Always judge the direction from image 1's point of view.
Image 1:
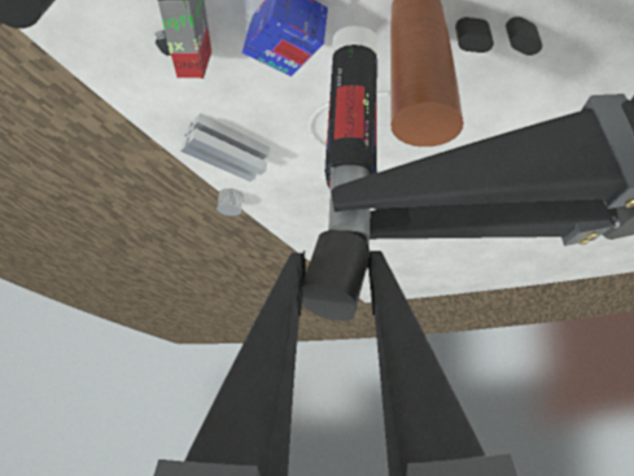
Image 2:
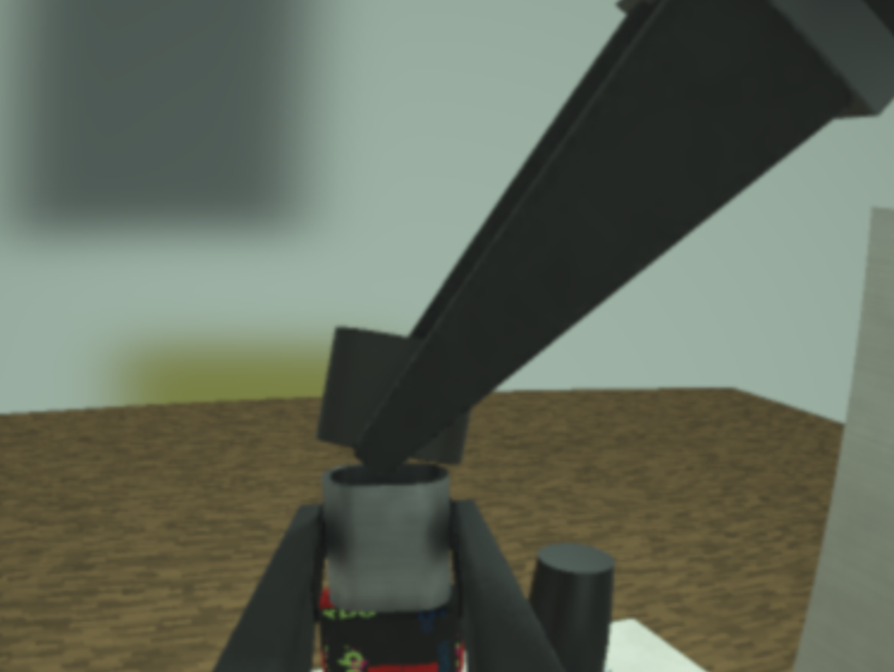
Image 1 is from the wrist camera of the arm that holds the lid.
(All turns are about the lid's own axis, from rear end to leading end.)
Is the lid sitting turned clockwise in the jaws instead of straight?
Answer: Yes
